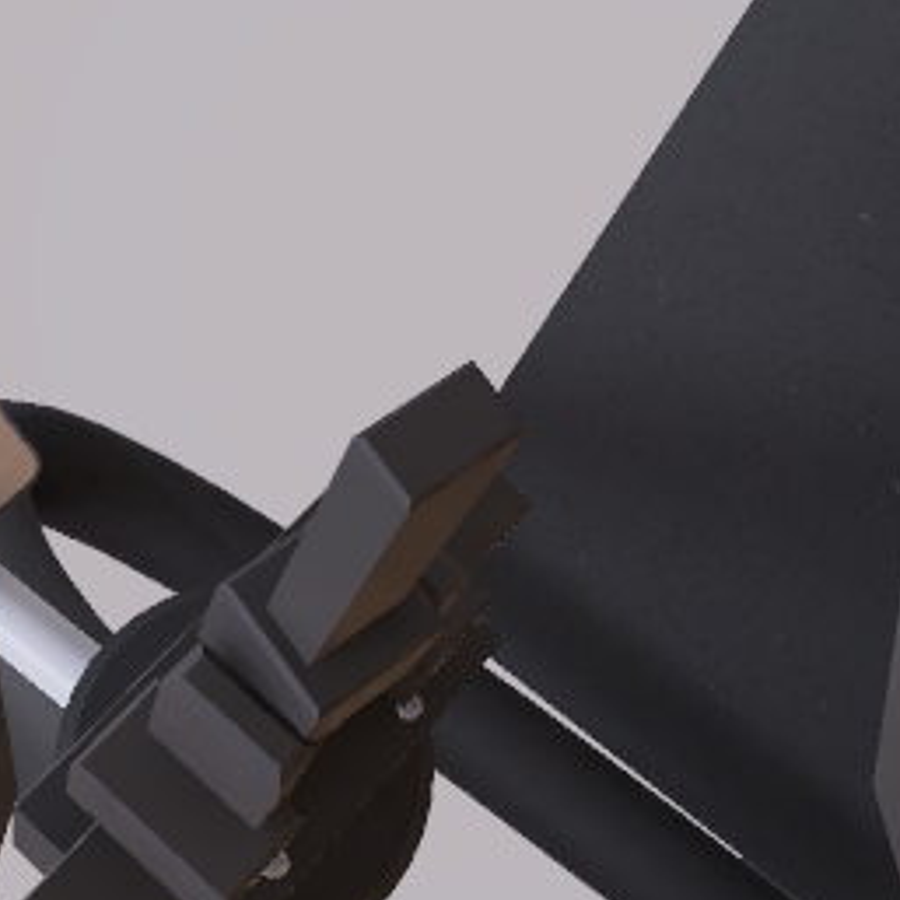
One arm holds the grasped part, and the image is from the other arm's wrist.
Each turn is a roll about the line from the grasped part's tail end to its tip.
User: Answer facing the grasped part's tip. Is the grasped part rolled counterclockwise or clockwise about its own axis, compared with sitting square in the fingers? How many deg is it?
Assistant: Clockwise, 12°

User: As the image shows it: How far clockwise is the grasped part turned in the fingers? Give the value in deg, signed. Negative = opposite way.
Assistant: +12

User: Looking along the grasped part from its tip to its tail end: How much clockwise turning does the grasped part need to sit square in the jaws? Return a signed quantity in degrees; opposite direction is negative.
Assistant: -12

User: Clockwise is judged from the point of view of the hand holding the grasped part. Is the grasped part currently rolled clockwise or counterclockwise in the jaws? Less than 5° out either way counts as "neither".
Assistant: Counterclockwise
